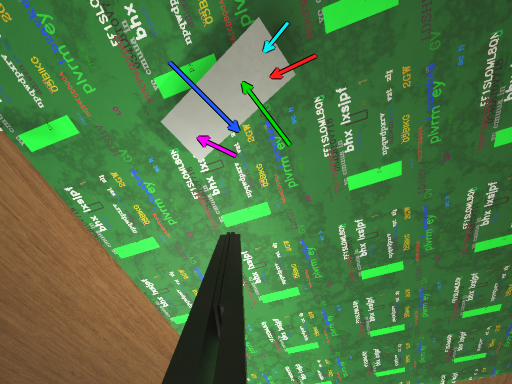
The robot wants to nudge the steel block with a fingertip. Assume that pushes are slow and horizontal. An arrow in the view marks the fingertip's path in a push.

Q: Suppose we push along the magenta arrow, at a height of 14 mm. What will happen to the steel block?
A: It slides, and turns clockwise by about 20° (seen from above).
